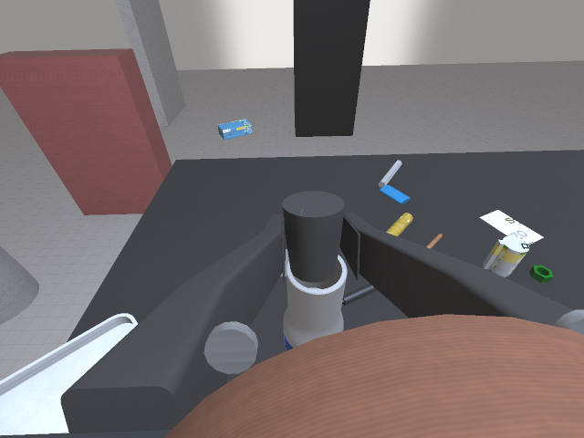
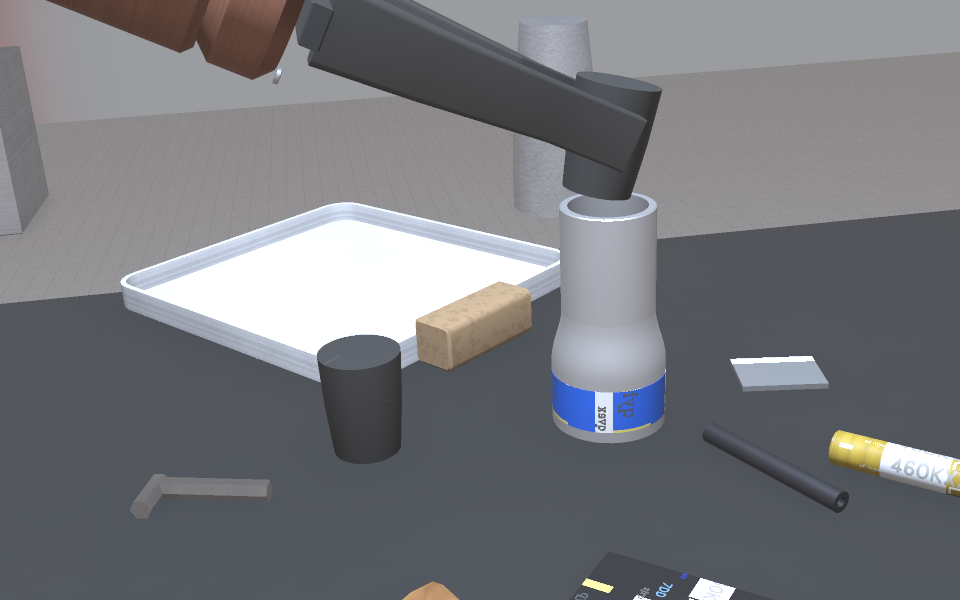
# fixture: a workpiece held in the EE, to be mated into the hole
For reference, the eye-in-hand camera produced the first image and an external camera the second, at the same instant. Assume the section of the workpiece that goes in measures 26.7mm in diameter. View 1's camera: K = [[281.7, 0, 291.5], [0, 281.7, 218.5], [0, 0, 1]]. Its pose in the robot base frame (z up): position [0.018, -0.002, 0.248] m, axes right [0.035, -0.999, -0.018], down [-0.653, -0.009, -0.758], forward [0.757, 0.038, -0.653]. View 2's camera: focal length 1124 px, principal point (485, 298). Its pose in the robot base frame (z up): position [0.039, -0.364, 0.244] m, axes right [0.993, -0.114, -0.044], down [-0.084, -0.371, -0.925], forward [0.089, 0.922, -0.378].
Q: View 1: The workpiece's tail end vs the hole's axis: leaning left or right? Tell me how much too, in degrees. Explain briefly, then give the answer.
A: Lower end at (312, 267)
30 mm back along its center line: (313, 216)
If it were straight, that would be at (314, 224)
The difference has a component of 2.2 px left
At about 2.19 px/mm, that's 2.2 / 2.19 = 1.0 mm
Its tail end leans asin(1.0 / 30) = 2° that way, so its lower end points right
Answer: left, 2°

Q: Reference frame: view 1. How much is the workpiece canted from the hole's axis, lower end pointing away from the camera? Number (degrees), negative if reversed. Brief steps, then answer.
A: Lower end at (312, 267)
30 mm back along its center line: (313, 216)
If it were straight, that would be at (314, 224)
The difference has a component of 9.3 px away from the camera
At about 1.43 px/mm, that's 9.3 / 1.43 = 6.5 mm
Its tail end leans asin(6.5 / 30) = 13° that way, so its lower end points toward the camera
Answer: -13

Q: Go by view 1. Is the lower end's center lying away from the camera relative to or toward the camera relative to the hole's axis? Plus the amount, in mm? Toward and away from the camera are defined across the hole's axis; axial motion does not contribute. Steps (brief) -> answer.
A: View 1: lower end at (312, 267), hole at (316, 268)
View 2: lower end at (596, 190), hole at (607, 204)
Let g be the gap along the axis, d the offset away from view 1's camera, and s the offset to the right in view 1
s ≈ -2.0 mm
In view 1 it looks 0.2 mm out along the axis: 0.64 g + 0.77 d + 0.01 s = 0.2
In view 2 it looks 4.9 mm out along the axis: 0.95 g + 0.04 d - 0.3 s = 4.9
Solving: g = 4.7 mm, d = -3.6 mm
Answer: toward, 3.6 mm
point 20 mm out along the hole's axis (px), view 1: (318, 242)
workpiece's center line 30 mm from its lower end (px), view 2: (615, 101)
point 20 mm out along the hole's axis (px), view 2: (607, 146)
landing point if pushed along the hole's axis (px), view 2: (596, 203)
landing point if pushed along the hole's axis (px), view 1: (312, 273)

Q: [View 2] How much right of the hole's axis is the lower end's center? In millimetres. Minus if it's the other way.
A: -3.8

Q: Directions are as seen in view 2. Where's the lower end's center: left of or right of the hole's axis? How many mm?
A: left, 3.8 mm
